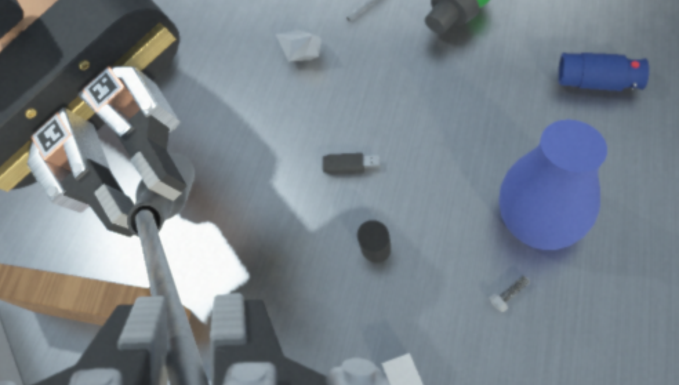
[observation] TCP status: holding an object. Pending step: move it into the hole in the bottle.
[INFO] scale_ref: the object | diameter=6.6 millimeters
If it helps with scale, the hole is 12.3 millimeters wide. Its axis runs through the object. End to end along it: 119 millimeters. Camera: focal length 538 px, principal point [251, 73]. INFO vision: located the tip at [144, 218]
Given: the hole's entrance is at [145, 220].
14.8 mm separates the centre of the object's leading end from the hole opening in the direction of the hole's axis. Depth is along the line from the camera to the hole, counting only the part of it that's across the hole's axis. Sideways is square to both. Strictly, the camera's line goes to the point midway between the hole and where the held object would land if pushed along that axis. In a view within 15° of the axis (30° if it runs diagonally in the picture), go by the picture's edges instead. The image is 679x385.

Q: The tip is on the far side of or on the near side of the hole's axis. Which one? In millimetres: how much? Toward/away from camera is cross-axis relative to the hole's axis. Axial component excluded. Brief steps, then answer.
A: Tip at [144, 218], hole at [145, 220]
Gap along the axis ≈ 14.8 mm
Pushed straight in, it lands at [150, 209]
Its miss has a component of 11.8 px to the near side
Scale that way ≈ 2.51 px/mm
Offset = 11.8 / 2.51 = 4.7 mm
Final answer: near side, 4.7 mm
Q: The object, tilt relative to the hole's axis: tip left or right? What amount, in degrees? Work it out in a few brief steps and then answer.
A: Tip at [144, 218]
50 mm back along its center line: [157, 265]
If it were straight, that would be at [117, 263]
The difference has a component of 35.3 px right
At about 3.52 px/mm, that's 35.3 / 3.52 = 10.0 mm
Its rear end leans asin(10.0 / 50) = 12° that way, so its tip points left
Final answer: left, 12°
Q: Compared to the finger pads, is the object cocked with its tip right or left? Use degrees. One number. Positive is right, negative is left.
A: -13
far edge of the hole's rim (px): [137, 233]
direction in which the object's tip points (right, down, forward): [-0.26, 0.00, 0.96]
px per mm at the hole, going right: 2.5
